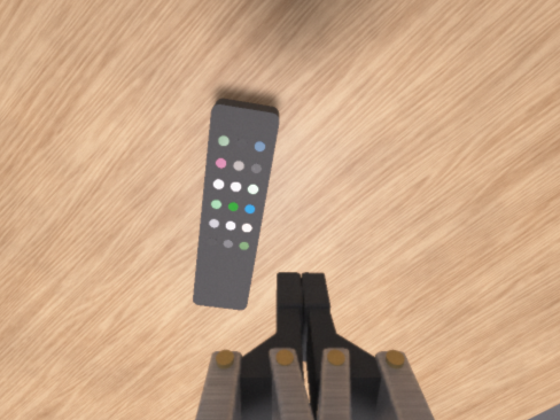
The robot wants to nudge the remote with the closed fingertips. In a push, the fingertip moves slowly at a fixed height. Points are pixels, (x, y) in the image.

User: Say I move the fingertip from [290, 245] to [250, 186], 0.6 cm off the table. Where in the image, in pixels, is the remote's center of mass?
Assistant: [232, 214]

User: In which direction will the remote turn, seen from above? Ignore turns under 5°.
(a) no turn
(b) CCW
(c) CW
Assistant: b
